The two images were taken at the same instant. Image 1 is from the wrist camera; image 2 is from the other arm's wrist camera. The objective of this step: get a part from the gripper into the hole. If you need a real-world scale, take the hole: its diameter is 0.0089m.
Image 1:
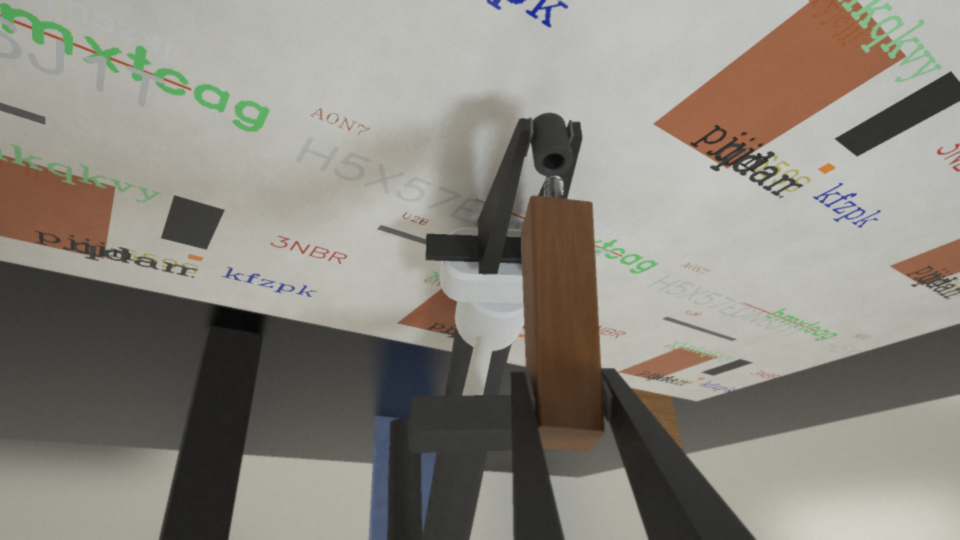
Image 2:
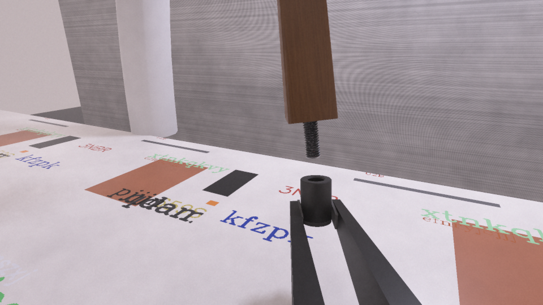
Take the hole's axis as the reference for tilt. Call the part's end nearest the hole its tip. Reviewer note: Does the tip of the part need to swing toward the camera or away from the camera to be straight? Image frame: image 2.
The tip needs to swing 3° toward the camera.

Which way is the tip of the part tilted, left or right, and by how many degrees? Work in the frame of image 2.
Right, 4 degrees

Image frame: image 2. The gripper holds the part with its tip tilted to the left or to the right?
The tip is tilted to the right.

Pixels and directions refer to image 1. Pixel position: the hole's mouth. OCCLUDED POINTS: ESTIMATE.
(553, 162)

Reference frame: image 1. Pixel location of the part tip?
(553, 182)

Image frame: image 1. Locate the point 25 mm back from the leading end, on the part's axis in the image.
(555, 227)

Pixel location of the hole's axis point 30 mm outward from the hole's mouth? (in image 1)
(562, 212)

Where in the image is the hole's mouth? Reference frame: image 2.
(315, 178)

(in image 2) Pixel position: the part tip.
(313, 156)

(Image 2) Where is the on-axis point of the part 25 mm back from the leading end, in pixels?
(309, 109)

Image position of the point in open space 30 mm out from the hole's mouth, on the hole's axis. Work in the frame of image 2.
(315, 123)

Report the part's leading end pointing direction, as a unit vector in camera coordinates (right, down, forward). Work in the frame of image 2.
[0.11, 0.97, 0.23]

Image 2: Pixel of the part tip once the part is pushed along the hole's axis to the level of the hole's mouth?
(313, 179)

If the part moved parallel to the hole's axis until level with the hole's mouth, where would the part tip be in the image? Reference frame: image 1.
(550, 162)
